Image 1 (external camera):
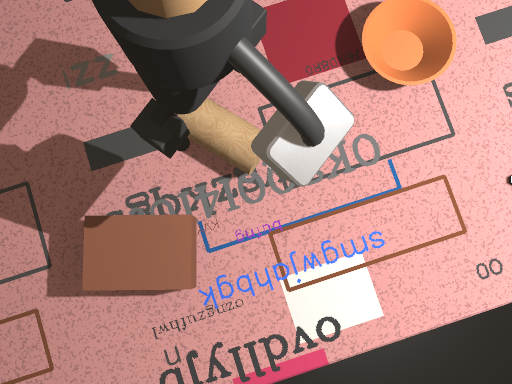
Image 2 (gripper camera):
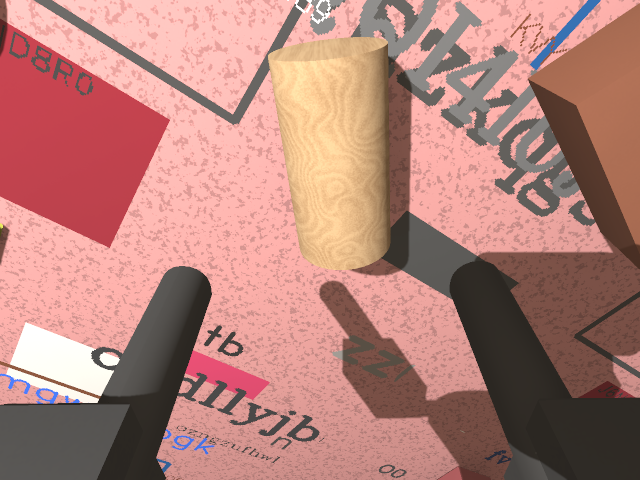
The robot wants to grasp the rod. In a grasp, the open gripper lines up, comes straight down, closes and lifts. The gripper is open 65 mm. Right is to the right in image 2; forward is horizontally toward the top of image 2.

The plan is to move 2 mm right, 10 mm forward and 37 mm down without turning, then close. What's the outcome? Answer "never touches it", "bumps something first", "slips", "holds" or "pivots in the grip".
never touches it

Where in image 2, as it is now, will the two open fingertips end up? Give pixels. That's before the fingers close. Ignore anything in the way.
(239, 188) and (432, 184)
